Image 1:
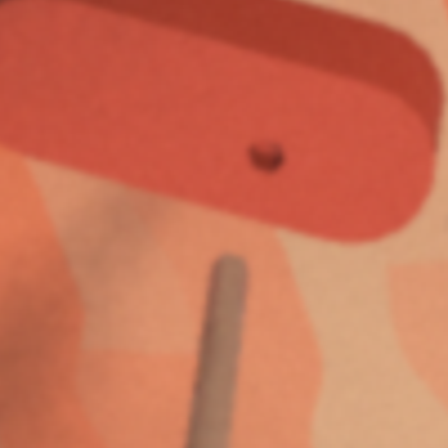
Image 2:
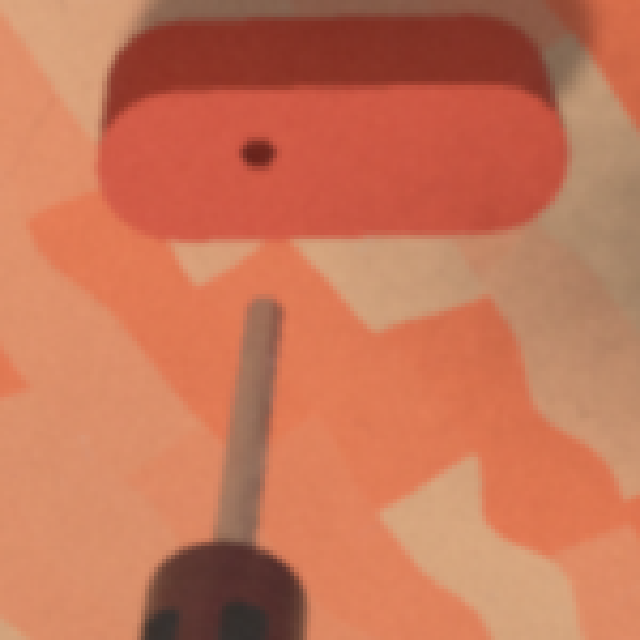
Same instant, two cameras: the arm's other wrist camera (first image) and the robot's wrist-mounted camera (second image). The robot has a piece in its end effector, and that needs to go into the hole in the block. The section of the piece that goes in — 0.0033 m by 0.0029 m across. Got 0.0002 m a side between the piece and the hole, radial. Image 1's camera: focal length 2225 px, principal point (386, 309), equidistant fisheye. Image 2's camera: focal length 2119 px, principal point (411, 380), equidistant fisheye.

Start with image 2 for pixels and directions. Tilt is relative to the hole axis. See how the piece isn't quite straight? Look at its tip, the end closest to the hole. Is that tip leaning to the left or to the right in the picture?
Right
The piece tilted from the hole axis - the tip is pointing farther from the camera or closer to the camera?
Farther
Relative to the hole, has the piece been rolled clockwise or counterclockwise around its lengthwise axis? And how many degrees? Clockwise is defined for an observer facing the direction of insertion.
Hard to tell from this view: probably between 4° clockwise and 29° counterclockwise. A closer look or another angle would help.
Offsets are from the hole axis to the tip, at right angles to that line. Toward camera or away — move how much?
1 mm toward the camera.
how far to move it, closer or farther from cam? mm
closer, 1 mm
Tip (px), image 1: (230, 267)
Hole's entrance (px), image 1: (266, 156)
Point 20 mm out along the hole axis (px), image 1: (236, 252)
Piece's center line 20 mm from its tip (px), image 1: (212, 405)
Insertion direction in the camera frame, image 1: [0.08, -0.47, 0.88]
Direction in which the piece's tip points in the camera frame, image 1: [0.01, -0.53, 0.85]
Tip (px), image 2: (265, 309)
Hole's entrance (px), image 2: (258, 153)
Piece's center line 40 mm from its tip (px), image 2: (227, 597)
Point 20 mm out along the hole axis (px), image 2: (262, 263)
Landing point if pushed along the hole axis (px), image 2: (260, 165)
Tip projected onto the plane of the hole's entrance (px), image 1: (268, 143)
